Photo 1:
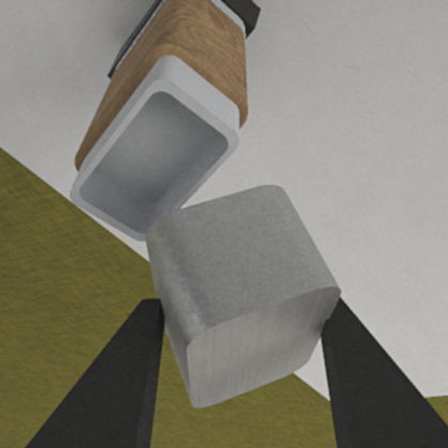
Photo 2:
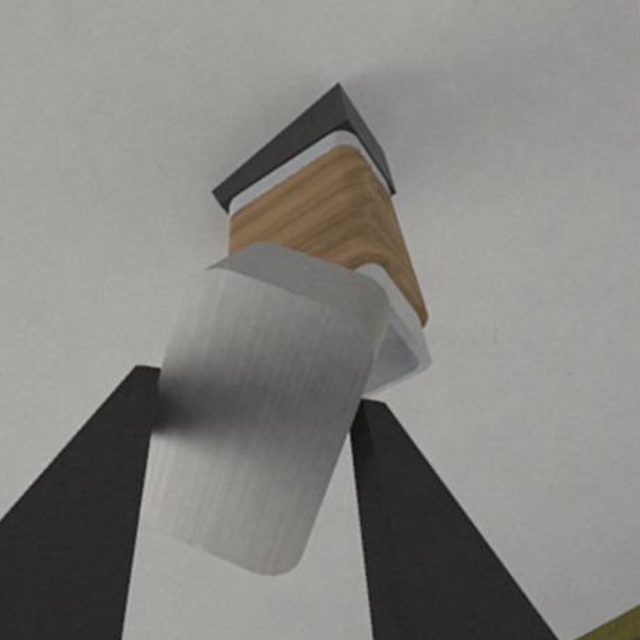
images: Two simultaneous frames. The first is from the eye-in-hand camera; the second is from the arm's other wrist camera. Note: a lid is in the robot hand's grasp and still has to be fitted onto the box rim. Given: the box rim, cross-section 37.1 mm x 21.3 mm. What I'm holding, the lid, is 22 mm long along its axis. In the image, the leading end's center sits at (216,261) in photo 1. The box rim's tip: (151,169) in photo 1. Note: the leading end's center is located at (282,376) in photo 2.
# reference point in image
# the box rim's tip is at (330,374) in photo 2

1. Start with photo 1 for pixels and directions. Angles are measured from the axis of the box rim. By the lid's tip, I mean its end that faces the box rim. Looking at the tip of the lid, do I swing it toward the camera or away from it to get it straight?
Away

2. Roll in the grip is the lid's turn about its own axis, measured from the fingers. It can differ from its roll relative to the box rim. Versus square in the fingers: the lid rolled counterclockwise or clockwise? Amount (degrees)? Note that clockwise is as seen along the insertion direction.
4° clockwise

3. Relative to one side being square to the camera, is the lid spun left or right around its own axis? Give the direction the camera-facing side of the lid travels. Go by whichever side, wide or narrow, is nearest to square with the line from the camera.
right

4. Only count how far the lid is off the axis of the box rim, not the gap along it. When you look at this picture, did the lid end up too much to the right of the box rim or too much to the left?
right

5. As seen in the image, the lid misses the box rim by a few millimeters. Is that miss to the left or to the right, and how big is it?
To the right, 15.9 mm

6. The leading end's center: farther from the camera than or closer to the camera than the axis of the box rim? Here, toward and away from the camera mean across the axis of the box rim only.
farther

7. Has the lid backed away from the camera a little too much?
Yes

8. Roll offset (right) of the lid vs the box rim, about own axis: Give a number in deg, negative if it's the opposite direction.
-41

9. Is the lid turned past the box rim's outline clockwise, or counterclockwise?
counterclockwise

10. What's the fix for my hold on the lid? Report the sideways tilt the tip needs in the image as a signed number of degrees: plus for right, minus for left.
25°
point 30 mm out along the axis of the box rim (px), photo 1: (129,262)
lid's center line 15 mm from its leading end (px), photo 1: (244,323)
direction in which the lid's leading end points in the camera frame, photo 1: [-0.38, -0.80, 0.46]
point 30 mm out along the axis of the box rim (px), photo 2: (347,499)
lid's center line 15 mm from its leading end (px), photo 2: (256,411)
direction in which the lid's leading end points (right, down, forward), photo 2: [0.27, -0.29, 0.92]
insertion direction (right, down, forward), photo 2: [-0.02, -0.65, 0.76]
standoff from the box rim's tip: 15.8 mm
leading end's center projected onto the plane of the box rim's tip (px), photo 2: (279,317)
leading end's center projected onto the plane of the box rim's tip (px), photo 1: (218,215)

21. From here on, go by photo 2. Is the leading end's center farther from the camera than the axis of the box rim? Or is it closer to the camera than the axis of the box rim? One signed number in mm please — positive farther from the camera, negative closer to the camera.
-16.2

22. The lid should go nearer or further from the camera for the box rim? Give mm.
Further, 16.2 mm.
